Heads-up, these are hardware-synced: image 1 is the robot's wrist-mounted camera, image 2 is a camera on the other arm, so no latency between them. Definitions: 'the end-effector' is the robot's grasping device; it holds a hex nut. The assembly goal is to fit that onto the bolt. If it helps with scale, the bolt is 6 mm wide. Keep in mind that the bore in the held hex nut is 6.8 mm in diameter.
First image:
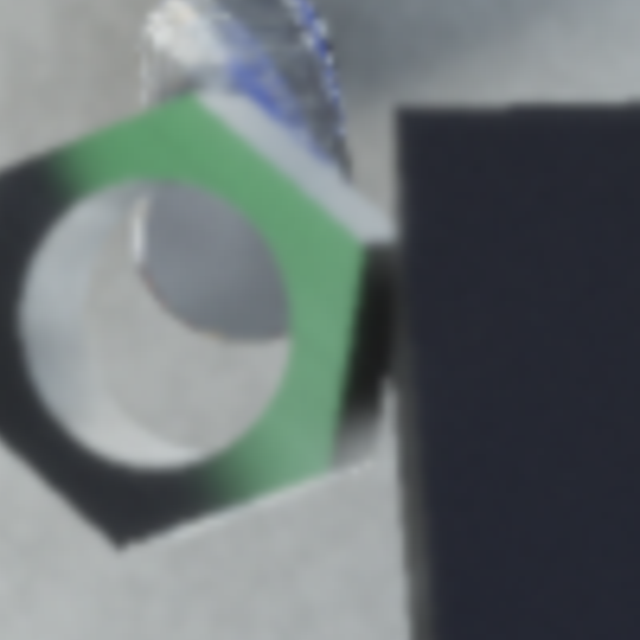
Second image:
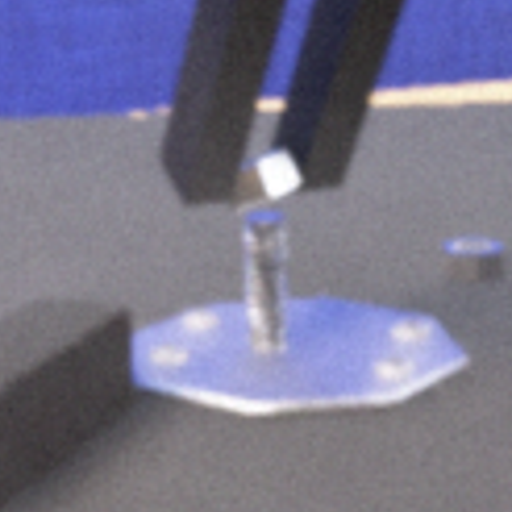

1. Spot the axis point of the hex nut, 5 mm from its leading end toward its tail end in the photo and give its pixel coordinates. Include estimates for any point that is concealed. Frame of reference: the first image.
(157, 321)
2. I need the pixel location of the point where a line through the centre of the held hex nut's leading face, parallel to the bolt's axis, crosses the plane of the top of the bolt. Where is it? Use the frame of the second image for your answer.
(263, 218)
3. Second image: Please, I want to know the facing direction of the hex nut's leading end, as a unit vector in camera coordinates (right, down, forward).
[0.37, 0.90, 0.22]
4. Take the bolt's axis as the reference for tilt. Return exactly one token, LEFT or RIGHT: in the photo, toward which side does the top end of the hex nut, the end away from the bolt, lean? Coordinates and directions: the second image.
LEFT
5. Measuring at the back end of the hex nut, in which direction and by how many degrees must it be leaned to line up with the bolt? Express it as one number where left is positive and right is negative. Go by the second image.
-21°
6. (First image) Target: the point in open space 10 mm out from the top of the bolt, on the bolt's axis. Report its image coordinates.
(253, 344)
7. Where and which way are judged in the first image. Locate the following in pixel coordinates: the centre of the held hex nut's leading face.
(212, 315)
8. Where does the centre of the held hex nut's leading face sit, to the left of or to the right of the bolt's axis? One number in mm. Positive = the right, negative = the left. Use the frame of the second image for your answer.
-0.3
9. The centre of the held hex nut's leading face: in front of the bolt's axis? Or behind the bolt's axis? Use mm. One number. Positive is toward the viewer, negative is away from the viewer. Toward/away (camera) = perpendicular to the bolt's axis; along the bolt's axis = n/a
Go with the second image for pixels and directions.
1.5
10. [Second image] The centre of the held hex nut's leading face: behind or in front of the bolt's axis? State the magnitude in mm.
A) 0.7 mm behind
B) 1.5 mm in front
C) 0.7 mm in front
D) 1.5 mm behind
B
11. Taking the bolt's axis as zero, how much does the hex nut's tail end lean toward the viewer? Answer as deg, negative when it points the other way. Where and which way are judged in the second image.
-6
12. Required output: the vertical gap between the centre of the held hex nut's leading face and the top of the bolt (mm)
3.1 mm
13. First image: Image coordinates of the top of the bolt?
(246, 235)
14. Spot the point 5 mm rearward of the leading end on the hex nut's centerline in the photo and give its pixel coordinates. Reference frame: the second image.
(250, 164)
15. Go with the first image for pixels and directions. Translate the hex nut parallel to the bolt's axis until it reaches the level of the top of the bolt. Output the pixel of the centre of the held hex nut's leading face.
(211, 282)
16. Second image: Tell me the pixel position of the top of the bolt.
(265, 216)
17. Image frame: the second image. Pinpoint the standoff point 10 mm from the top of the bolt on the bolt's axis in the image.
(264, 146)
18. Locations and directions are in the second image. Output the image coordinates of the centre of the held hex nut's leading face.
(263, 197)
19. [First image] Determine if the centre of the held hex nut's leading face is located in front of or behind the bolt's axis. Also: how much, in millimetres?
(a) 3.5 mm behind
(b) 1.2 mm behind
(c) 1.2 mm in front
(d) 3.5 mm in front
b
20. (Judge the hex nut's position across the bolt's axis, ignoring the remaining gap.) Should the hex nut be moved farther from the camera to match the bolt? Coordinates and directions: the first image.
No
